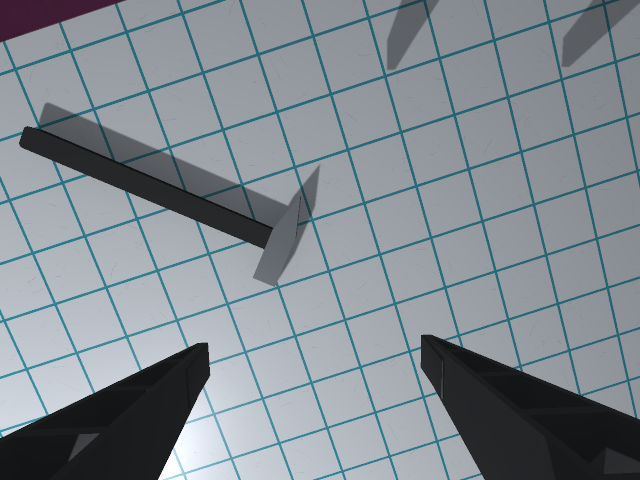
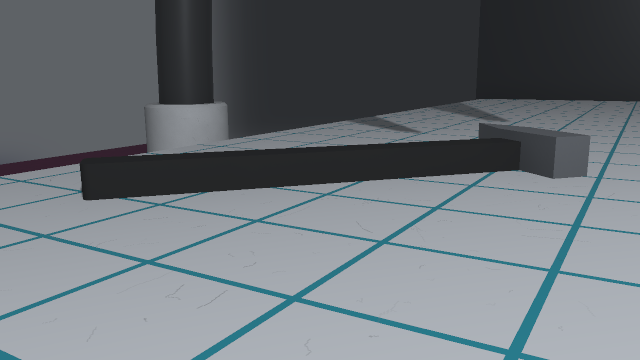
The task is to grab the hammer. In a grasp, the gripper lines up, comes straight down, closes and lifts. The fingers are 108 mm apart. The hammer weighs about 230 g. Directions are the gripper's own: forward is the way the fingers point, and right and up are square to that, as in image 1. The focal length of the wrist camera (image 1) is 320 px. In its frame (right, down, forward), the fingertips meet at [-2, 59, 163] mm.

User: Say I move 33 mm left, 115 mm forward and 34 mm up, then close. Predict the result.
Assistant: It's held firmly, and lifts cleanly.
